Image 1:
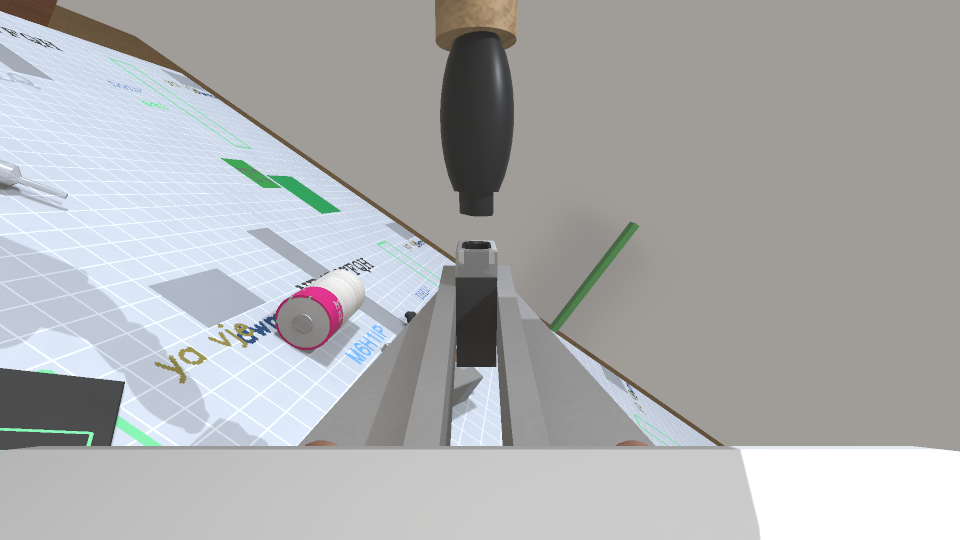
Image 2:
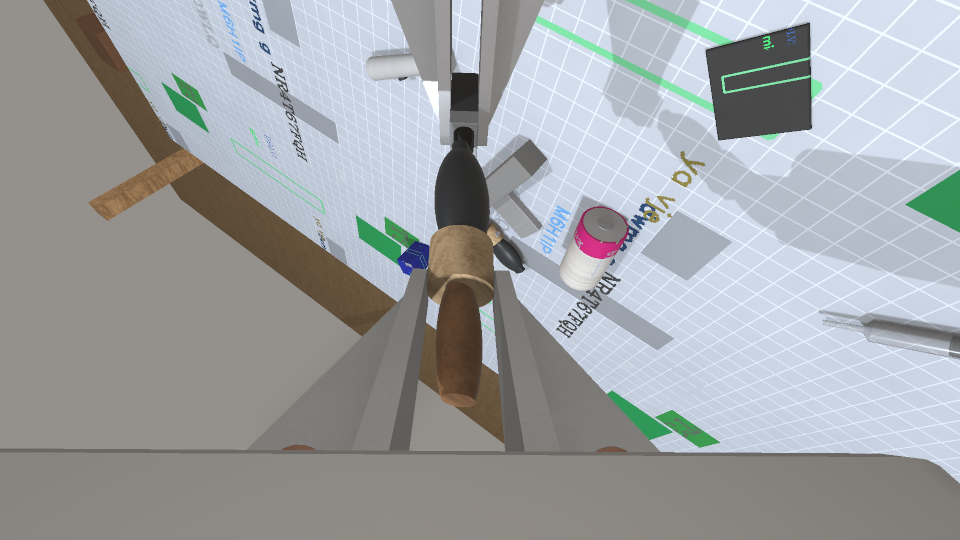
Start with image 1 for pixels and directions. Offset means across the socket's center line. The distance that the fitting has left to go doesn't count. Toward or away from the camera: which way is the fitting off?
Toward the camera
